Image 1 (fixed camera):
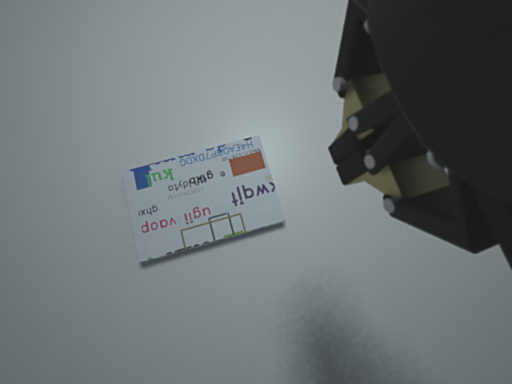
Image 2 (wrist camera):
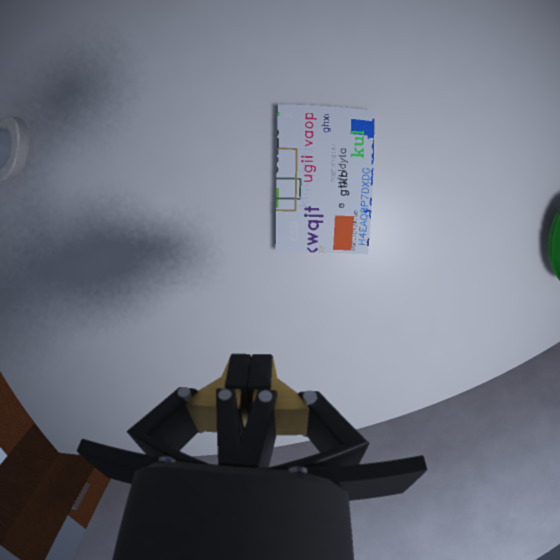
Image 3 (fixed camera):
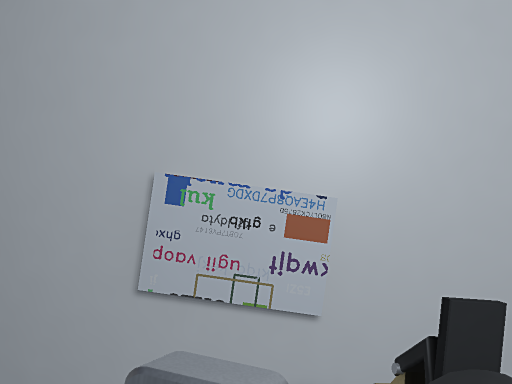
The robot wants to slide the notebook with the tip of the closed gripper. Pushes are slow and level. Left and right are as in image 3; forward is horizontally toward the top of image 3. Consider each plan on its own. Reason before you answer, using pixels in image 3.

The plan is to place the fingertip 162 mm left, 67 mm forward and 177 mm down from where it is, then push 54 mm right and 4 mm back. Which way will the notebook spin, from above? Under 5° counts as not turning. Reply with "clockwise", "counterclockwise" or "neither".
Center of mass: (238, 243)
Path: (126, 232) to (197, 238)
Looking along the push, its line passes 2 mm left of the center of mass.
That leaves almost no lever to turn it.
Answer: neither

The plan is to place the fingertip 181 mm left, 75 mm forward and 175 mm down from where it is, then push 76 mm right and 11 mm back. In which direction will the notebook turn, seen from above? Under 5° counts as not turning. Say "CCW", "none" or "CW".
Center of mass: (238, 243)
Path: (101, 222) to (199, 236)
Looking along the push, its line passes 1 mm left of the center of mass.
That leaves almost no lever to turn it.
Answer: none
